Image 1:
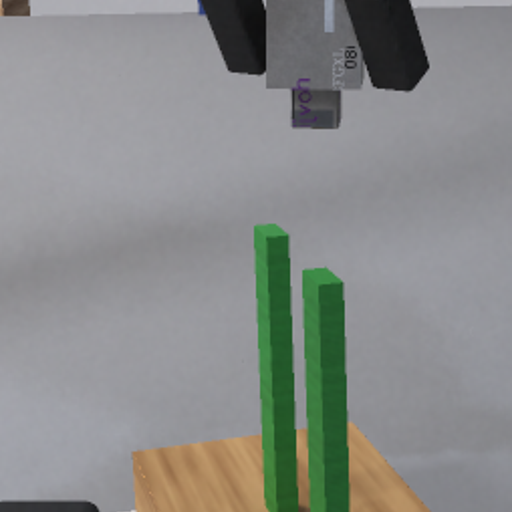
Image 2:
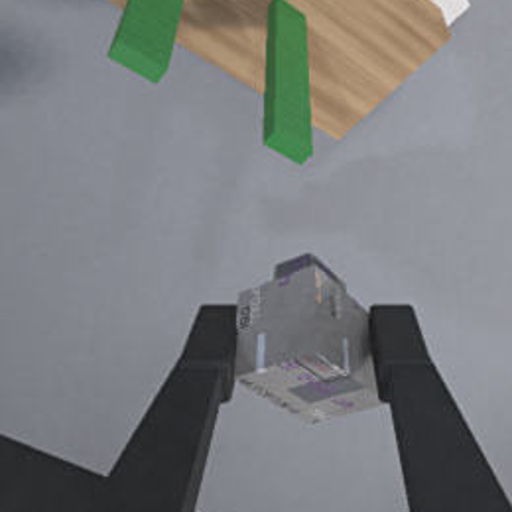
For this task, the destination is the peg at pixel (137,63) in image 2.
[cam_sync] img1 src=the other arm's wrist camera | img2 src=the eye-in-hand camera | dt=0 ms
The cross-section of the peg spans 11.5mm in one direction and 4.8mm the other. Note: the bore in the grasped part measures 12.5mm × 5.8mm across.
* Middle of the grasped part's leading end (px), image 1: [316, 123]
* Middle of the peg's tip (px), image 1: [322, 276]
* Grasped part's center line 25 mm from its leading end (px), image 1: [317, 11]
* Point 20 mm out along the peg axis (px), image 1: [319, 171]
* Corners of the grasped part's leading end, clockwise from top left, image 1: [295, 117], [341, 118], [339, 129], [290, 128]
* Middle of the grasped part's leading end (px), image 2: [310, 274]
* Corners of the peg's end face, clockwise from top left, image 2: [117, 40], [167, 69], [156, 84], [106, 56]
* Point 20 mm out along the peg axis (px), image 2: [119, 125]
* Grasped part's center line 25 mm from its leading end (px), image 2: [312, 371]
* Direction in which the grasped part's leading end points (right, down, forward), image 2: [-0.02, -0.73, 0.68]
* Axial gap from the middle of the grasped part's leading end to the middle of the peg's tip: 18.8 mm
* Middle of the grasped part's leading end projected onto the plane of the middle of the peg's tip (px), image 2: [308, 217]
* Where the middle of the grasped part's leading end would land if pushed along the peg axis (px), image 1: [319, 205]
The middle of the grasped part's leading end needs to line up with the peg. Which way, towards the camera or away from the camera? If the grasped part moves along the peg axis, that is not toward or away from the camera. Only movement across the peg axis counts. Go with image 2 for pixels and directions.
Towards
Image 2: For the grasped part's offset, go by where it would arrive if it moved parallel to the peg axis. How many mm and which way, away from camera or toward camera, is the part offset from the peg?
44.0 mm away from the camera.
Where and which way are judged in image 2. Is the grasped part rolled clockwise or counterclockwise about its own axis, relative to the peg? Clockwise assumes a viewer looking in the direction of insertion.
Clockwise
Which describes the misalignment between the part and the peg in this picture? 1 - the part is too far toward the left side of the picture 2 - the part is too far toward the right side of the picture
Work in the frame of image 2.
2
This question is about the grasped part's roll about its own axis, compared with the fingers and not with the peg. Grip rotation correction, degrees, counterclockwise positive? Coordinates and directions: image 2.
-32°
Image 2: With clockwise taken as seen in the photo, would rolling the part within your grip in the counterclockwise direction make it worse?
Yes
